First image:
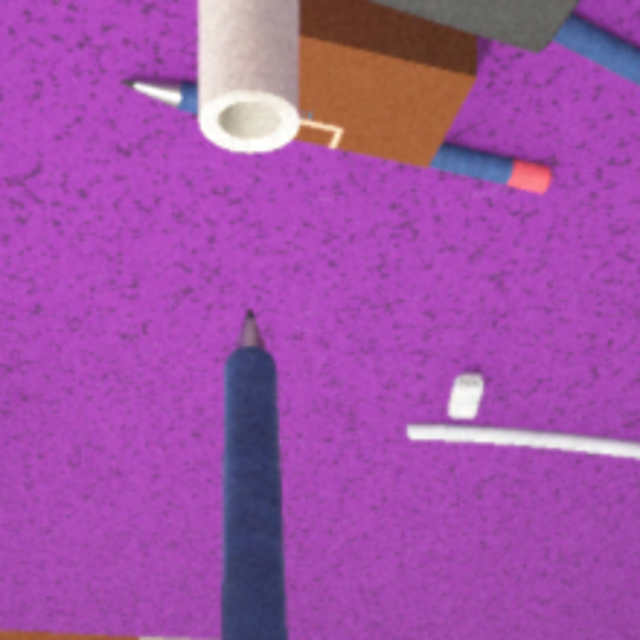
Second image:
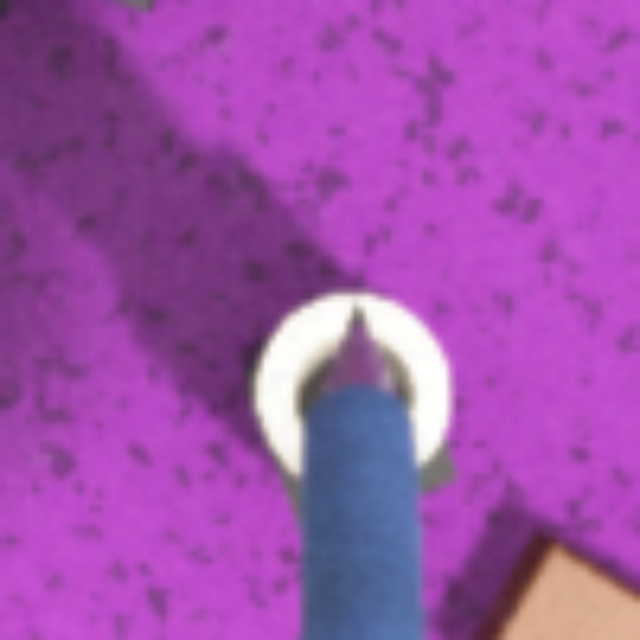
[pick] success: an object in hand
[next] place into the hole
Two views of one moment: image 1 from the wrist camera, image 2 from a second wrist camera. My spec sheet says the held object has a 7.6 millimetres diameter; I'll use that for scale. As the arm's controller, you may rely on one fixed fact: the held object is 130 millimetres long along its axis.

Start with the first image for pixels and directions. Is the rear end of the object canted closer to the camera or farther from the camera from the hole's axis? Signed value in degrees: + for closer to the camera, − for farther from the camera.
34
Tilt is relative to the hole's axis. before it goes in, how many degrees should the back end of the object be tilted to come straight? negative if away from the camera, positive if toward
-34°
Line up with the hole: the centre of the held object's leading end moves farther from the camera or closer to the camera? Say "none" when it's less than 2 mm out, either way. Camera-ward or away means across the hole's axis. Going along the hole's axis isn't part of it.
Closer
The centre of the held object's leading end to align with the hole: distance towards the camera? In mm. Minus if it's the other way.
4.5
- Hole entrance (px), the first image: [249, 122]
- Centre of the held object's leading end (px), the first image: [249, 310]
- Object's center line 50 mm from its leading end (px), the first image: [252, 514]
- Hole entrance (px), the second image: [354, 395]
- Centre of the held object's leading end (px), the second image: [357, 306]
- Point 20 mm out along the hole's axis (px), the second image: [355, 381]
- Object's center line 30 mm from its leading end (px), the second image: [361, 555]
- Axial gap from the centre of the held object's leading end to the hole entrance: 28.3 mm
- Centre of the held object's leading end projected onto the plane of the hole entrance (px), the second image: [355, 335]
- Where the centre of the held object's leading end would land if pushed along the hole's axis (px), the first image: [248, 140]
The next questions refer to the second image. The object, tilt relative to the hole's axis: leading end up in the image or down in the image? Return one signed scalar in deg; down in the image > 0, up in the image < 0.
-34
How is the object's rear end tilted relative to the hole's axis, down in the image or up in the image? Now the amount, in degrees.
Down, 34 deg
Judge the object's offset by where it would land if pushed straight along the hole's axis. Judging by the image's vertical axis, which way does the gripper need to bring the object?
Down
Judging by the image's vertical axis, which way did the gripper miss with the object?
Up
